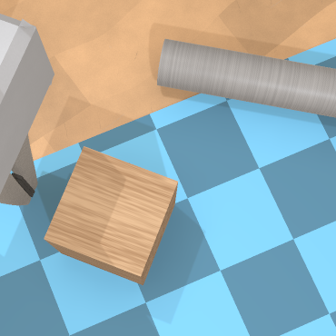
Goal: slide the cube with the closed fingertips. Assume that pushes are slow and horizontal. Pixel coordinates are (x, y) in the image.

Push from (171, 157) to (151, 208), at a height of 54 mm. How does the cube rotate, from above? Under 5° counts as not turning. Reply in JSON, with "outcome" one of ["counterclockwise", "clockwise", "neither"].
{"outcome": "clockwise"}

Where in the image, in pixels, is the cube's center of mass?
(115, 220)
